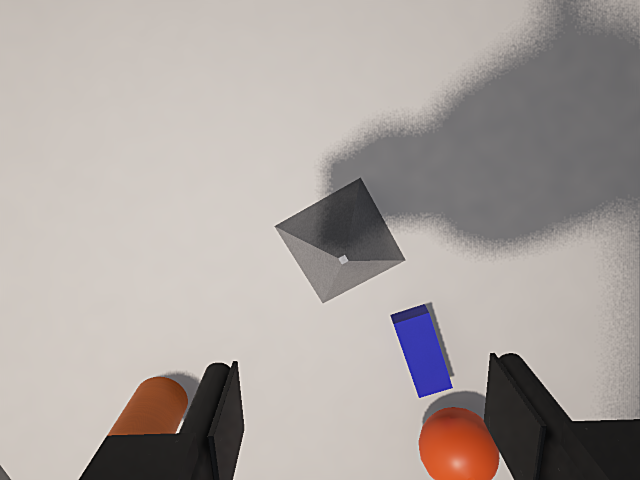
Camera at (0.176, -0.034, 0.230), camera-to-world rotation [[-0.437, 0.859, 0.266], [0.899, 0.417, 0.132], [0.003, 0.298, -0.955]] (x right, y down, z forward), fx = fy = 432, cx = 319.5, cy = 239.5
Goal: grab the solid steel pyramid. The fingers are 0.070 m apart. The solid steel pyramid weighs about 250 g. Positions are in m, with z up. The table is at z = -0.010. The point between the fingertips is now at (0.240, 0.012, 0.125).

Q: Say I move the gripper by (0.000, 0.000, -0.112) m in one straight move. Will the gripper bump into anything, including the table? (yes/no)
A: no
